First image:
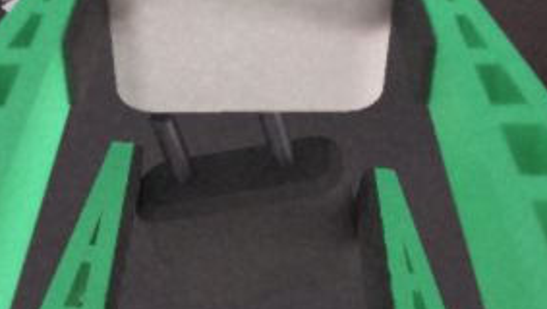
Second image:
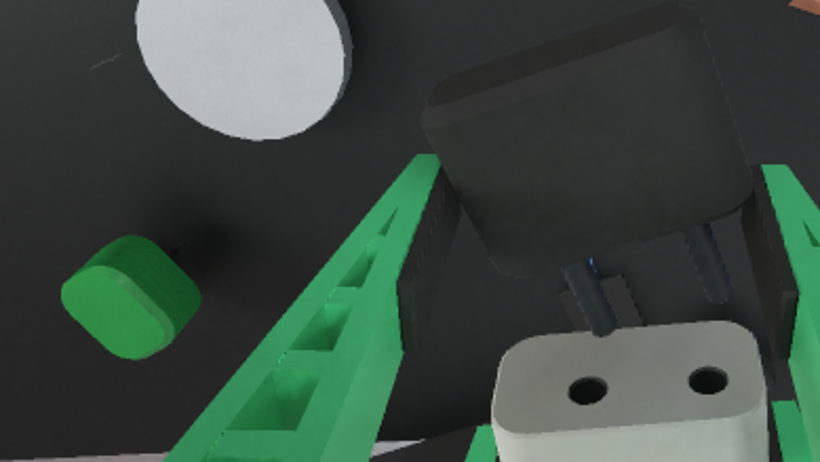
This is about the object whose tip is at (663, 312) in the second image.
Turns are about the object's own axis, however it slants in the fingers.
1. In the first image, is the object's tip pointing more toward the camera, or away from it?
Toward

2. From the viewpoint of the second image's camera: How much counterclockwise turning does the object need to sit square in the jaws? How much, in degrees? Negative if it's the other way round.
0
